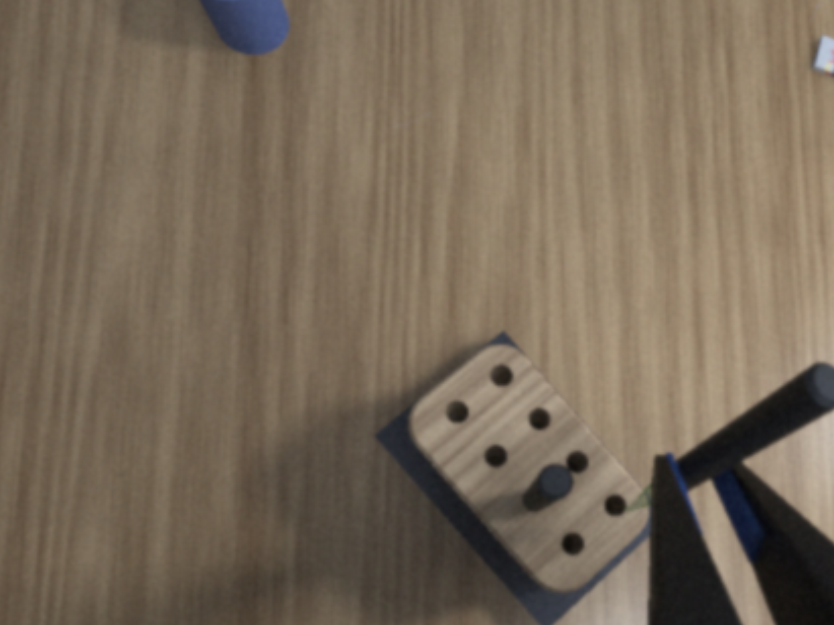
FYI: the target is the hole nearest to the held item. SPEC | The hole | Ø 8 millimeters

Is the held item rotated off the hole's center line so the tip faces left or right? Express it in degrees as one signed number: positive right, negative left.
-8.1
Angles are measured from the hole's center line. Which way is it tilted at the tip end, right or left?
left
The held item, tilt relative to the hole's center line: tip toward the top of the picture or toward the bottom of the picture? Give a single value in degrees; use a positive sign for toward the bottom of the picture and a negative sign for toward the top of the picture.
10.8
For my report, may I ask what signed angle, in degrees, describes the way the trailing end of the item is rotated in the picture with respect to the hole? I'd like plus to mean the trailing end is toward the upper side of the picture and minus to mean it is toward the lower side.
+10.8°
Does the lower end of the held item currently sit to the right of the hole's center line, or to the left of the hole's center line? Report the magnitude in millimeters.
0 mm
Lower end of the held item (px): [627, 510]
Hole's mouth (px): [615, 505]
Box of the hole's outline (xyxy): [604, 494, 626, 516]
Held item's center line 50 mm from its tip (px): [706, 460]
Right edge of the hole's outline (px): [626, 505]
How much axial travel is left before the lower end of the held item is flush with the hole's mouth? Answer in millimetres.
Unclear from nearly end-on: about 5 to 25 mm. A side view would help.
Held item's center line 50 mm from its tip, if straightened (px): [680, 499]
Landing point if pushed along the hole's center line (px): [615, 512]
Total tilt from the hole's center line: 13.6°
